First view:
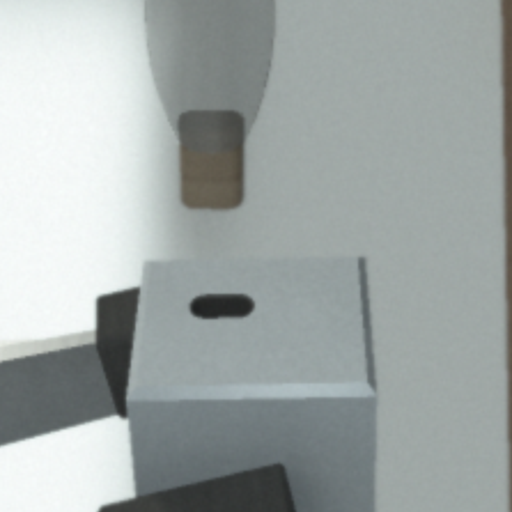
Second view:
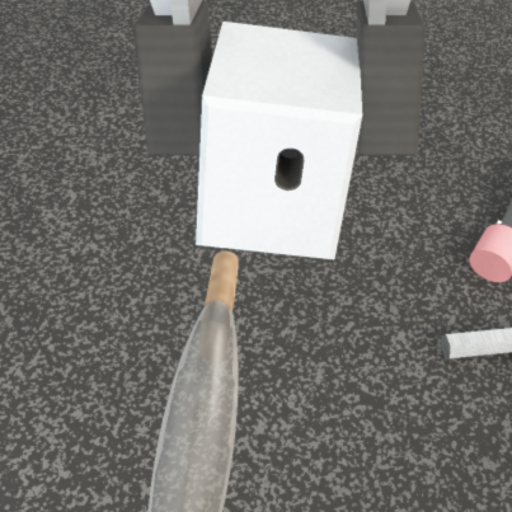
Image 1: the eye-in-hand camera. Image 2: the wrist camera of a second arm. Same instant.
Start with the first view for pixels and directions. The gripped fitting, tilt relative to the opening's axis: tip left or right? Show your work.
Tip at x=212, y=200
20 mm back along its center line: x=210, y=46
If it were straight, that would be at x=204, y=46
The difference has a component of 5.5 px right
At about 9.84 px/mm, that's 5.5 / 9.84 = 0.6 mm
Its back end leans asin(0.6 / 20) = 2° that way, so its tip points left
=> left
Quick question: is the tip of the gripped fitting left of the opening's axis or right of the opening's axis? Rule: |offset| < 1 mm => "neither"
neither
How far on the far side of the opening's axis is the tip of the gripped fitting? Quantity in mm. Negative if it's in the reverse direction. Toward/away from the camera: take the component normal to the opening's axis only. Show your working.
The first view: tip at x=212, y=200, opening at x=221, y=306
The second view: tip at x=225, y=270, opening at x=289, y=169
Let g be the gap along the axis, d the offset away from the first view's camera, and s the offset to the right in the first view
s ≈ -0.5 mm
In the first view it looks 11.0 mm out along the axis: 0.72 g + 0.69 d = 11.0
In the second view it looks -6.8 mm across the axis (right is positive): 1.0 d + 0.03 s = -6.8
Solving: g = 21.8 mm, d = -6.8 mm
=> -6.8
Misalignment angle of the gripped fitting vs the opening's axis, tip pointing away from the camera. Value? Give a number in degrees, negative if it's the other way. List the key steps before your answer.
If it were straight, the gripped fitting would be seen about 50° from end-on
It's seen about 50° from end-on
Its back end leans 50 - 50 = 0°
=> 0
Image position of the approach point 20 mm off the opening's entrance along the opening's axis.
x=215, y=173
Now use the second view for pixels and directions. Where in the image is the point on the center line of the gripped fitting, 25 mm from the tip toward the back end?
x=193, y=460
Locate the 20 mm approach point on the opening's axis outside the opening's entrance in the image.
x=281, y=266
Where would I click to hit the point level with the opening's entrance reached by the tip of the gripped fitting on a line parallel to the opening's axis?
x=243, y=164
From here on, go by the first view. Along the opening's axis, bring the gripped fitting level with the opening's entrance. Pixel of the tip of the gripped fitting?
x=219, y=348
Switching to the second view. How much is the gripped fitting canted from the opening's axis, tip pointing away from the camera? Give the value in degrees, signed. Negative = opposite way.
-2
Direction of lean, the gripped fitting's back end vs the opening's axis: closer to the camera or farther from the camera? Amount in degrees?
farther, 2°
